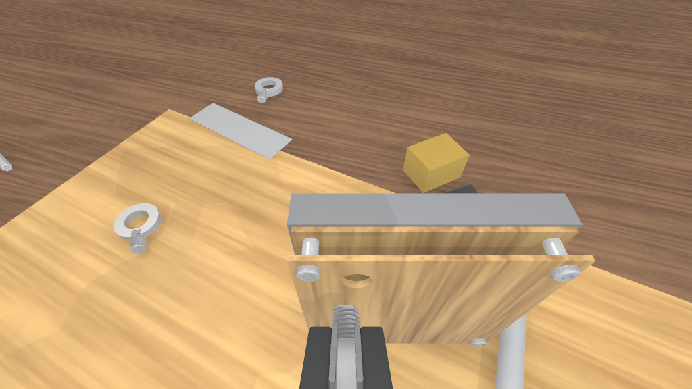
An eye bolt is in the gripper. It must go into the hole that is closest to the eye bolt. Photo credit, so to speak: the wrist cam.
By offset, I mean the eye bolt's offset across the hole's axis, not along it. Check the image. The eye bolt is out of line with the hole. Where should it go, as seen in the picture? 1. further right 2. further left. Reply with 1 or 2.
1

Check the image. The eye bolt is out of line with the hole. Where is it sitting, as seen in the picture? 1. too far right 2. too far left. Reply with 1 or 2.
2

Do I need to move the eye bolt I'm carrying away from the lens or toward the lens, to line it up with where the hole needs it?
I need to move it toward the lens.

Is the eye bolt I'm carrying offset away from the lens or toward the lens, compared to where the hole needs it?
It's offset away from the lens.

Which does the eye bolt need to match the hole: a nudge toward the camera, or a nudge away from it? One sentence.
It needs a nudge toward the camera.
